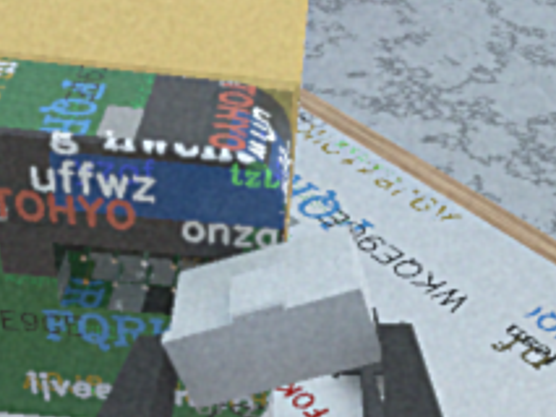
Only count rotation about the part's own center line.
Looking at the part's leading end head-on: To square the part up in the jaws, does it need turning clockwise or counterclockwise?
counterclockwise
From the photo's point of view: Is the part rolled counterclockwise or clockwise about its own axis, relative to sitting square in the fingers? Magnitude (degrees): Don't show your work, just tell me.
13° counterclockwise
